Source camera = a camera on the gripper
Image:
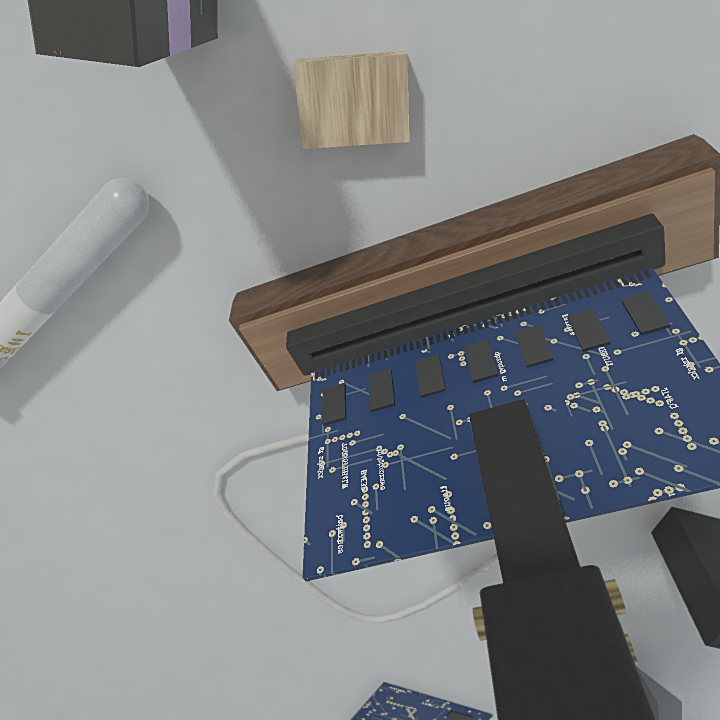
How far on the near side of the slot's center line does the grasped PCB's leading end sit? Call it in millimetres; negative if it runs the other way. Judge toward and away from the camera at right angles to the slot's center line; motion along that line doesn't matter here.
0
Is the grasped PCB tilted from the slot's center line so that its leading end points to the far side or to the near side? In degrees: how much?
0.7° to the far side
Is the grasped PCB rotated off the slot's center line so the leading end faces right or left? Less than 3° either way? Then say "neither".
neither
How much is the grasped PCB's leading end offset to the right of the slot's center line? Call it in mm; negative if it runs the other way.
0
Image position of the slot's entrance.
(467, 308)
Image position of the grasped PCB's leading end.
(471, 325)
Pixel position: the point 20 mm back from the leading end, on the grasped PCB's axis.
(484, 372)
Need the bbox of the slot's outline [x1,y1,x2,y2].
[316, 252, 635, 357]
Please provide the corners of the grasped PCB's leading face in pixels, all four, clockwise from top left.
(319, 369), (642, 270), (642, 275), (321, 373)
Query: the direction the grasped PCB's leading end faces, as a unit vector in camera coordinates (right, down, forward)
[-0.03, -0.67, 0.74]
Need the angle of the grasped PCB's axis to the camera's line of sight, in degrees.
40.2
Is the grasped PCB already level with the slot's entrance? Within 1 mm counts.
No
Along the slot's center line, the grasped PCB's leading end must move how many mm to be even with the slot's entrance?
8 mm
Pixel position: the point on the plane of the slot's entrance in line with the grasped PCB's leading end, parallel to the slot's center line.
(467, 308)
